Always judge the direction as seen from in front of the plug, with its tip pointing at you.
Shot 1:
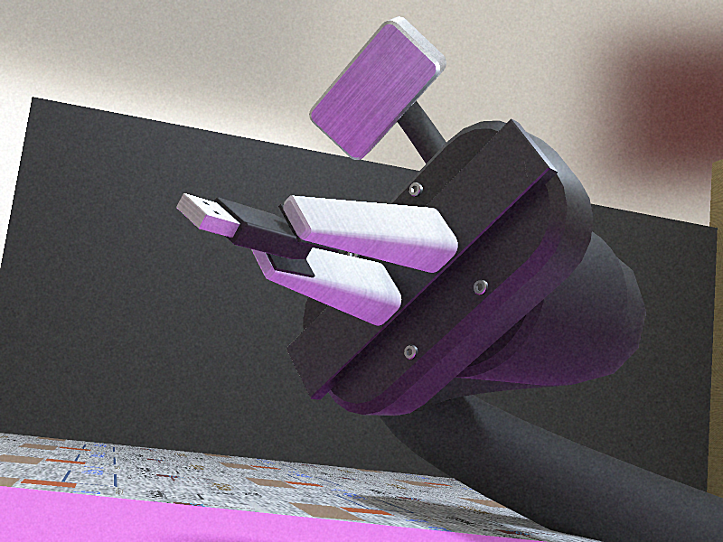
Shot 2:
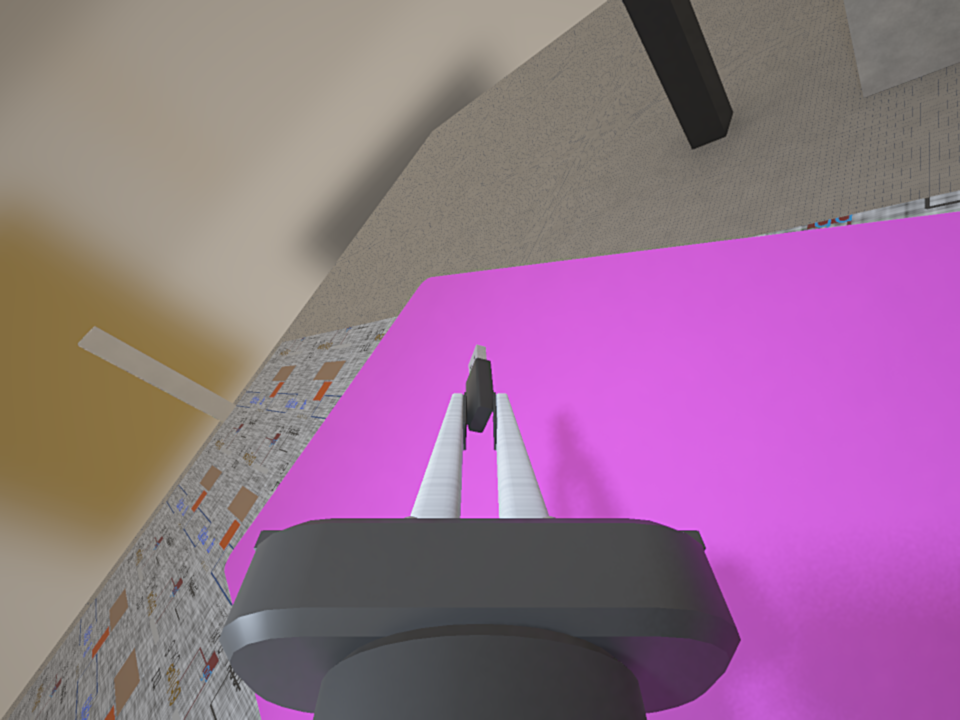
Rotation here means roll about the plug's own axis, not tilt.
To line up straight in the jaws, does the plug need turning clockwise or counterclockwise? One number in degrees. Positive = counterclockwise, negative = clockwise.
-18
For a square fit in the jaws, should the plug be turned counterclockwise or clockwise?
Clockwise
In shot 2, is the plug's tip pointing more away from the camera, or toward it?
Away
